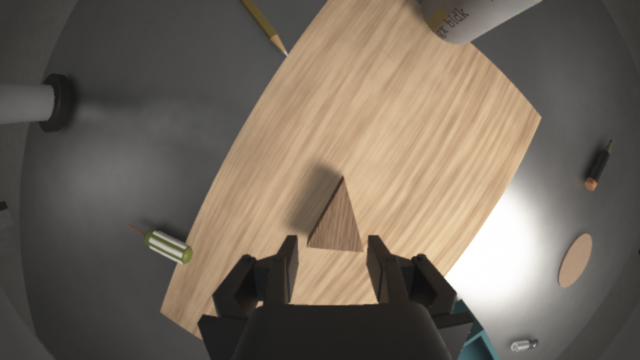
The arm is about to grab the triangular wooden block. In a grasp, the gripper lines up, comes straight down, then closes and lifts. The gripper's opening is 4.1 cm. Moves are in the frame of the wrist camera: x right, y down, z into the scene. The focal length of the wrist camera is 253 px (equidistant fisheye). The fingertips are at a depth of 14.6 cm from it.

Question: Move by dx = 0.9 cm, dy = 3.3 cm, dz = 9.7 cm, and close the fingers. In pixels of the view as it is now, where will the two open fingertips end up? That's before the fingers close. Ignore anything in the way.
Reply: [316, 255] and [357, 255]

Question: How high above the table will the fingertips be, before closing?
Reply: 0.4 cm

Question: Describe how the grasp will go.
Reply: The fingers miss it, and close on air.
